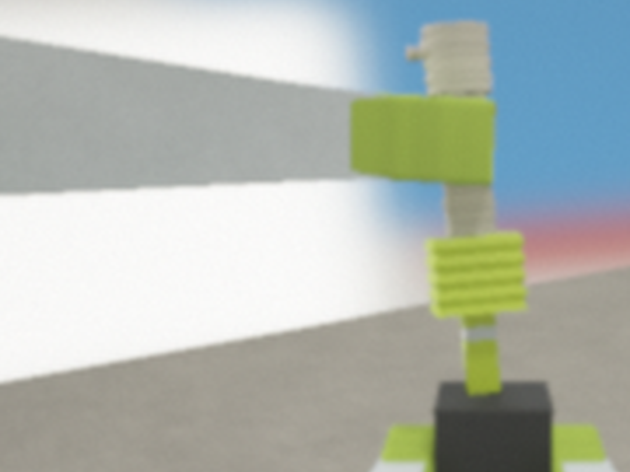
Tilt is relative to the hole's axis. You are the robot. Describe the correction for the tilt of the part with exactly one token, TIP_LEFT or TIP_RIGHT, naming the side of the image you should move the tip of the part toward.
TIP_LEFT
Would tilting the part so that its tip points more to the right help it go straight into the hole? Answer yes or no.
no
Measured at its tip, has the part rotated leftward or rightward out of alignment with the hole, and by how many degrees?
Rightward, 4°
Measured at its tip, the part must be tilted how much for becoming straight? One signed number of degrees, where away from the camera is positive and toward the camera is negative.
+3°
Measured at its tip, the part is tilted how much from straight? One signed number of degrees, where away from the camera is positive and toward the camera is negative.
-3°
